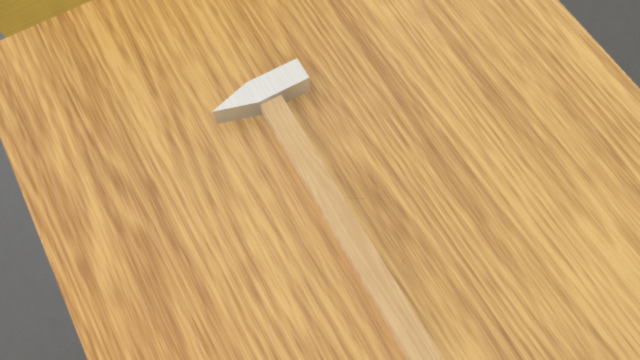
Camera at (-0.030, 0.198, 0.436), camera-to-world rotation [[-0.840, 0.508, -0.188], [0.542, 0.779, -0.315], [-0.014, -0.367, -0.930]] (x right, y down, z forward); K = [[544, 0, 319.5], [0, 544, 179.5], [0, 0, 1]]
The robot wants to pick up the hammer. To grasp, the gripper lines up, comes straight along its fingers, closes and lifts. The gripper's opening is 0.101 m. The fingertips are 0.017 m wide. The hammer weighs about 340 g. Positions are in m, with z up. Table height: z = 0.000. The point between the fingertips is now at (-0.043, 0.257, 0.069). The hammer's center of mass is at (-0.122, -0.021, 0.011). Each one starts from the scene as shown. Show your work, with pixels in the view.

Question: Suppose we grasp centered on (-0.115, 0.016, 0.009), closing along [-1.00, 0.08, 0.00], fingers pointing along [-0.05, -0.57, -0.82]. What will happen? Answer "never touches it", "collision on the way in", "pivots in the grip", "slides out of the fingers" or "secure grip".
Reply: Open fingertips: (241, 173) and (345, 122)
Their height above the table: 0.009 m
Way in: clear.
The fingers overlap it by 0.016 m from their tips.
Width at the pads: 0.020 m
Once gripped, the pads press on it head-on.
Weight: about 340 g
Center of mass: (279, 111)
The pads can hold that.
Answer: secure grip

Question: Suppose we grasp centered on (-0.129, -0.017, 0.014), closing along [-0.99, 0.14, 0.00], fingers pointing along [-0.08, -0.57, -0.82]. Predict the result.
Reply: Open fingertips: (235, 129) and (340, 86)
Their height above the table: 0.014 m
Way in: clear.
The fingers overlap it by 0.009 m from their tips.
Width at the pads: 0.020 m
Once gripped, the pads press on it head-on.
Weight: about 340 g
Center of mass: (279, 111)
The pads can hold that.
Answer: It's held firmly, and lifts cleanly.

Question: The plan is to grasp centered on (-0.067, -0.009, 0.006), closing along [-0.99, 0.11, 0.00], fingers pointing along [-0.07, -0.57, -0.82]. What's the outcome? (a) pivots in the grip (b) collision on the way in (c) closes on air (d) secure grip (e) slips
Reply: Open fingertips: (177, 178) and (285, 130)
Their height above the table: 0.006 m
Way in: a finger hits the hammer at (294, 138).
Answer: b

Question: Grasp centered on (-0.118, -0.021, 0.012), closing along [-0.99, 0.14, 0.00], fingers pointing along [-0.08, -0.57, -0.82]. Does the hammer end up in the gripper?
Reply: Open fingertips: (221, 134) and (327, 90)
Their height above the table: 0.012 m
Way in: clear.
The fingers overlap it by 0.012 m from their tips.
Width at the pads: 0.021 m
Once gripped, the pads press on it head-on.
Weight: about 340 g
Center of mass: (279, 111)
The pads can hold that.
Answer: Yes

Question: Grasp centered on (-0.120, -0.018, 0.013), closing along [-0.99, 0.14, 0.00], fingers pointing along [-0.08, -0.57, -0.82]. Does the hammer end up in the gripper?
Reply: Open fingertips: (225, 135) and (331, 92)
Their height above the table: 0.013 m
Way in: clear.
The fingers overlap it by 0.011 m from their tips.
Width at the pads: 0.021 m
Once gripped, the pads press on it head-on.
Weight: about 340 g
Center of mass: (279, 111)
The pads can hold that.
Answer: Yes.
